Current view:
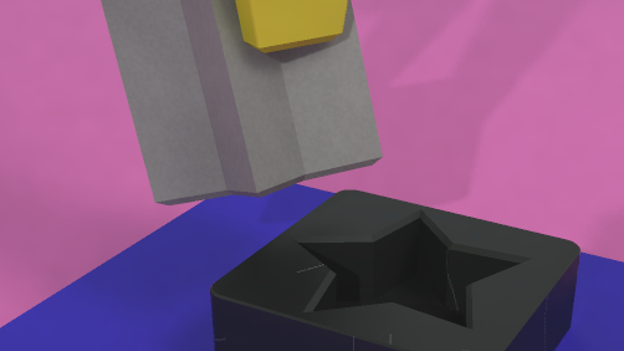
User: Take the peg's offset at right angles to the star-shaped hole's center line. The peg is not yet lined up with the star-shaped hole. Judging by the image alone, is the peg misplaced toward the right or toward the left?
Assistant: Toward the left
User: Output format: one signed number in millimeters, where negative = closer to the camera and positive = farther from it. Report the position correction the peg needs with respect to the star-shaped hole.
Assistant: -13.7
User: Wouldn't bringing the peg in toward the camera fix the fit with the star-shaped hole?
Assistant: Yes
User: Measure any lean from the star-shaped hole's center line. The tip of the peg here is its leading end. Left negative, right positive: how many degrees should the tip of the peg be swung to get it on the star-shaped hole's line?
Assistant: -12°
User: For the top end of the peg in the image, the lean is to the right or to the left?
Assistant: left
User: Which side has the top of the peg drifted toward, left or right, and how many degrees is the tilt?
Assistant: Left, 12°
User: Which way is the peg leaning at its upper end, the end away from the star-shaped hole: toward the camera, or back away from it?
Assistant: Back away from it
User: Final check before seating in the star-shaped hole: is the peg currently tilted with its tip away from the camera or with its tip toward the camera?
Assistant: It is tilted with its tip 16° toward the camera.
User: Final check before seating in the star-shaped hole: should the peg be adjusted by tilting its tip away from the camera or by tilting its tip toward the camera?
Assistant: It should be adjusted by tilting its tip 16° away from the camera.
